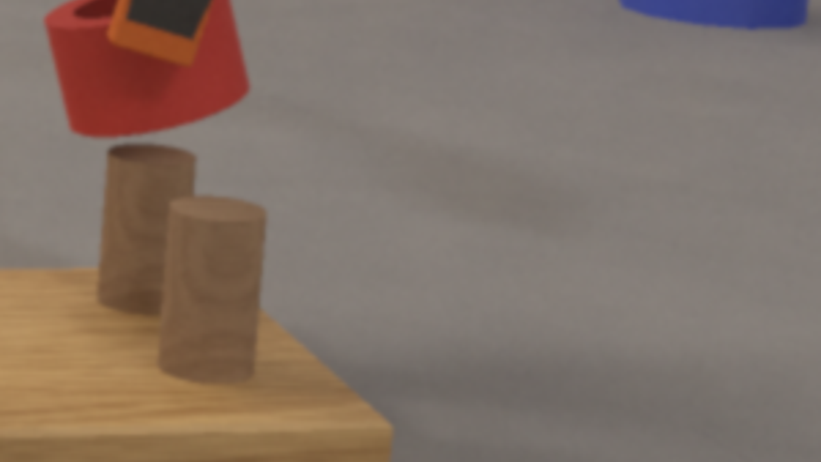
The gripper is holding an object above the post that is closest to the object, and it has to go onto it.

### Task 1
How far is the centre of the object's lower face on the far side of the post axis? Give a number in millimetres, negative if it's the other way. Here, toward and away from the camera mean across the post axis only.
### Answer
5.5
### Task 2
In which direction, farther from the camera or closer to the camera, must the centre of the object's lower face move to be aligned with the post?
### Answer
closer
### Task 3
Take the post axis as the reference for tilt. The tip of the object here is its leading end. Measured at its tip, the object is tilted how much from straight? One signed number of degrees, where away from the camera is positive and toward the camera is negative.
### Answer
+3°
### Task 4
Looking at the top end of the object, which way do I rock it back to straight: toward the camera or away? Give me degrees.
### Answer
Away from the camera, 3°
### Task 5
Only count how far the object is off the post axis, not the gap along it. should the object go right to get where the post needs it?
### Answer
no
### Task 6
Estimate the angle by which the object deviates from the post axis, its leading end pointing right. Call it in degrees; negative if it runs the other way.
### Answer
17
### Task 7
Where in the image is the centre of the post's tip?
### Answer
x=151, y=154
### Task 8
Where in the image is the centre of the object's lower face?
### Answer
x=159, y=107
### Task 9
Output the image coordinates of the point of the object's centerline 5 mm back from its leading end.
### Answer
x=153, y=80
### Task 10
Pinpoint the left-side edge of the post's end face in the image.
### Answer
x=107, y=150
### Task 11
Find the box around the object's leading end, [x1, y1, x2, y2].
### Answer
[70, 77, 250, 138]
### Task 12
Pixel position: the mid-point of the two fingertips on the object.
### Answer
x=139, y=31
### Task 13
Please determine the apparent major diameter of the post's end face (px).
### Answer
89
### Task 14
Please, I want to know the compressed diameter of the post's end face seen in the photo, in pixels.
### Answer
20
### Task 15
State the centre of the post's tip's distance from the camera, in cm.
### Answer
43.4 cm
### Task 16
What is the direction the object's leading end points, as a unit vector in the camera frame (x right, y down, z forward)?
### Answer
[0.23, 0.96, 0.15]
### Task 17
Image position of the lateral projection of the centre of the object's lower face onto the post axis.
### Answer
x=155, y=113
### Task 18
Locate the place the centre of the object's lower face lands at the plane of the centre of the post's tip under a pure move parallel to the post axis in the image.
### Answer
x=156, y=147
